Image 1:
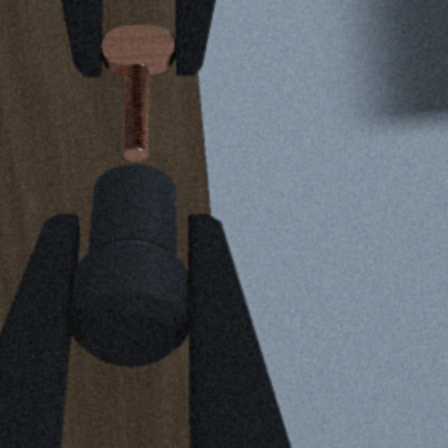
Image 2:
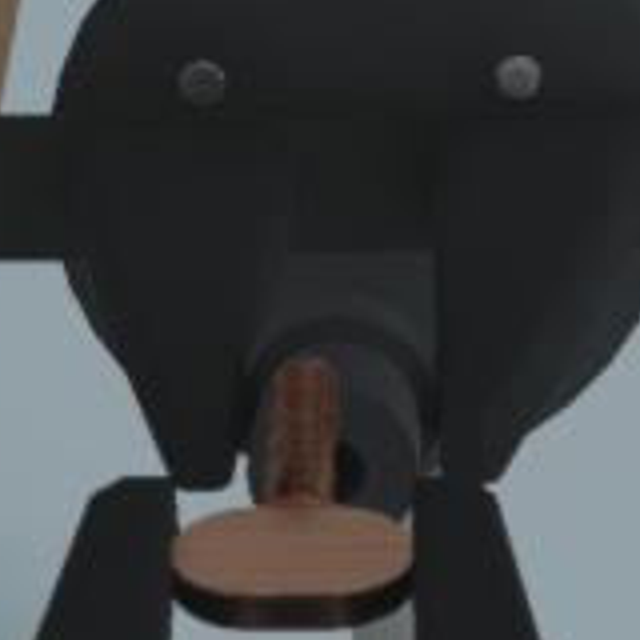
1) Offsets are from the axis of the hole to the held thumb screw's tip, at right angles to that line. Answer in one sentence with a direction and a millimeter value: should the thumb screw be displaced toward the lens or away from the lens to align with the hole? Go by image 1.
It should be displaced 10.8 mm toward the lens.
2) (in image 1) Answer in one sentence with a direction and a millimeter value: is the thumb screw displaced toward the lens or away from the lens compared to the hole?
It is displaced 10.8 mm away from the lens.
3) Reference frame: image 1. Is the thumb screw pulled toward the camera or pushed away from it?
pushed
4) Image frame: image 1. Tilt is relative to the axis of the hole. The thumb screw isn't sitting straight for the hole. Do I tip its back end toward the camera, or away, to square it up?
Away
